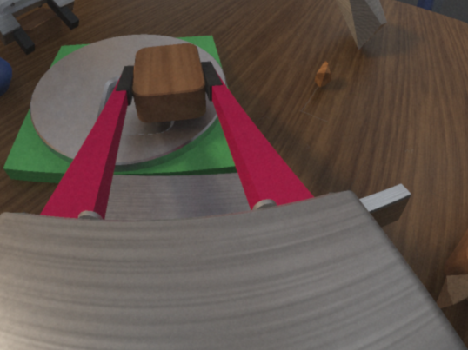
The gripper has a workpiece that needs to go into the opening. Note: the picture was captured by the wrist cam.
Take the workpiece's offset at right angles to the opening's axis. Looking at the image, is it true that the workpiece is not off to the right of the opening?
No
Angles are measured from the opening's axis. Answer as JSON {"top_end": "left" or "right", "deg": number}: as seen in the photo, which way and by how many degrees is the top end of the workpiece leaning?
{"top_end": "left", "deg": 2}
